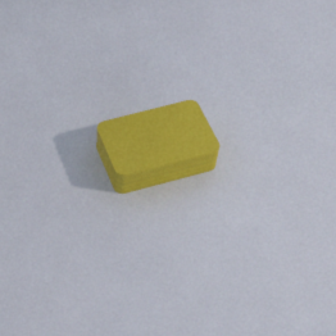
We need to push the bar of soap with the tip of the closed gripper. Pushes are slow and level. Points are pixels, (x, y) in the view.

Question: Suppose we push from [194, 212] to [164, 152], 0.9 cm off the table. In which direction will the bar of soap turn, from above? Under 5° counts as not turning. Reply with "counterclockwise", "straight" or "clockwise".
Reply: counterclockwise
